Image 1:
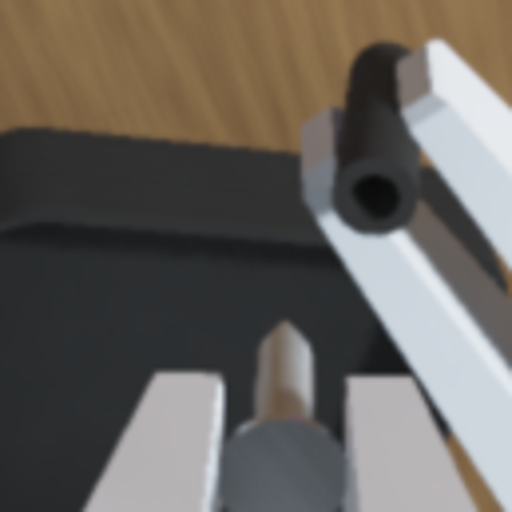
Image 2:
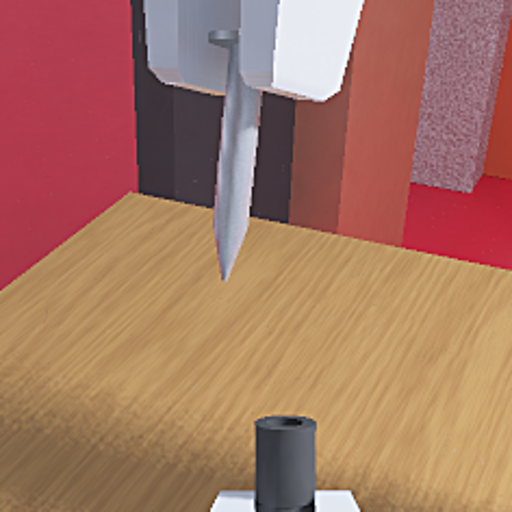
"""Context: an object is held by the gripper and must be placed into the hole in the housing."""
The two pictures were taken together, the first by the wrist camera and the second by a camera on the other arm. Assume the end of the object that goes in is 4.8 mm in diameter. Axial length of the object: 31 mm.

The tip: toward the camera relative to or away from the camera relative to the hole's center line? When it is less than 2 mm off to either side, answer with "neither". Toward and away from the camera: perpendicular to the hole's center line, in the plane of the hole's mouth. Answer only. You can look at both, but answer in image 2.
neither
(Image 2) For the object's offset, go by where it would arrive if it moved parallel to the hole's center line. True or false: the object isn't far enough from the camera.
False
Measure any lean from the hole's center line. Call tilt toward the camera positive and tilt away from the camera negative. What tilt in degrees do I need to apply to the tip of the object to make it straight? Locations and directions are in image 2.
-1.7°
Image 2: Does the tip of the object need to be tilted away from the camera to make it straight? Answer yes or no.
yes
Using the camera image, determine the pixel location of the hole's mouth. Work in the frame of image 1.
[374, 198]
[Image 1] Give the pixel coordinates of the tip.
[284, 324]
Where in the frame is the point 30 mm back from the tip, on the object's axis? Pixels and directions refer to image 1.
[282, 473]
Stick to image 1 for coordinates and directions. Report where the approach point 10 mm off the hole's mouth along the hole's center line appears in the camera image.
[370, 241]
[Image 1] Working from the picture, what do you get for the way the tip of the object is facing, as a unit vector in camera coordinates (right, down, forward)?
[0.01, -0.45, 0.89]
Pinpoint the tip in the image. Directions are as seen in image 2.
[224, 280]
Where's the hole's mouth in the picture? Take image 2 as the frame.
[285, 422]
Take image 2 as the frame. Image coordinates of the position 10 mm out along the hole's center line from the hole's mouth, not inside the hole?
[285, 353]
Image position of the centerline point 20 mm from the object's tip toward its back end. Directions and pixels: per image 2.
[240, 127]
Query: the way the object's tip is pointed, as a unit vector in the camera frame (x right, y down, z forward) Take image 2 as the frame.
[-0.12, 0.95, 0.30]
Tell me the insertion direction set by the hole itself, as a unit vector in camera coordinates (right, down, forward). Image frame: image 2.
[0.00, 0.94, 0.33]
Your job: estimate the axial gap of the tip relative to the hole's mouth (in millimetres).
19.9 mm
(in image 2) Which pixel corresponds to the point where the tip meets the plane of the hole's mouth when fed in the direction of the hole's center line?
[226, 420]
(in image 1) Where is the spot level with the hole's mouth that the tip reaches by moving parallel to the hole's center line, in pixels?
[300, 231]
